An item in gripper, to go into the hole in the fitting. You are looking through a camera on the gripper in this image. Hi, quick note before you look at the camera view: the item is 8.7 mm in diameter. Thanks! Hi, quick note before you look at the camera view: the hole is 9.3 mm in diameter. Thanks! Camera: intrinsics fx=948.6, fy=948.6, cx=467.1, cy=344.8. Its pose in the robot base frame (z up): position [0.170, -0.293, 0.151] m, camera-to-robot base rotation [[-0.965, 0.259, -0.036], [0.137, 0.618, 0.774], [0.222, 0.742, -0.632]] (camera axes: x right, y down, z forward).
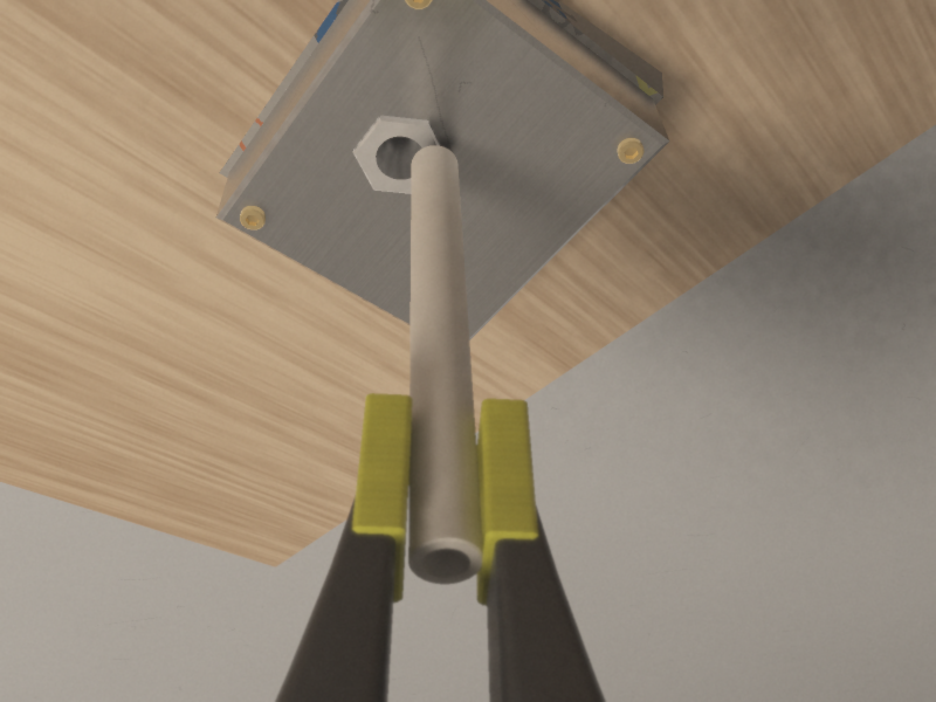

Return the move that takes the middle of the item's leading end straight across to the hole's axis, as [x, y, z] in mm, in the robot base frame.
[6.3, -0.4, -1.1]
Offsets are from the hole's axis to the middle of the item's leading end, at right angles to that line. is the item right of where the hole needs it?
yes
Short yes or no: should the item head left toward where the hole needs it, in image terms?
Yes
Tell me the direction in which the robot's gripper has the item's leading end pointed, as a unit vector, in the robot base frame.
[-0.16, 0.18, -0.97]
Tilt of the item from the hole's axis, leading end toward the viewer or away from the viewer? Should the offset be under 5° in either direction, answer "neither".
neither
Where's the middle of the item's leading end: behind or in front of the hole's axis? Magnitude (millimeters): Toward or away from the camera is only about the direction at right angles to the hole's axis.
1 mm in front
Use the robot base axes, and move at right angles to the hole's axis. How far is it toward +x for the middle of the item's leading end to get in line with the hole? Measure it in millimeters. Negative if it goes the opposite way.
+6
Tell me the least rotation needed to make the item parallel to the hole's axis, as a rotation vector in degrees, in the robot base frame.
[0, 0, 0]
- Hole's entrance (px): (400,158)
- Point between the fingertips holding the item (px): (444,432)
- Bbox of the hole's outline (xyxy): [375, 136, 425, 179]
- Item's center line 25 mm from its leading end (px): (436,243)
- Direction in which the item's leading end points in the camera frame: [-0.04, -0.65, 0.76]
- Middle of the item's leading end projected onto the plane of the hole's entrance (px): (434,155)
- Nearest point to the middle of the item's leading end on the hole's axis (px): (400,169)
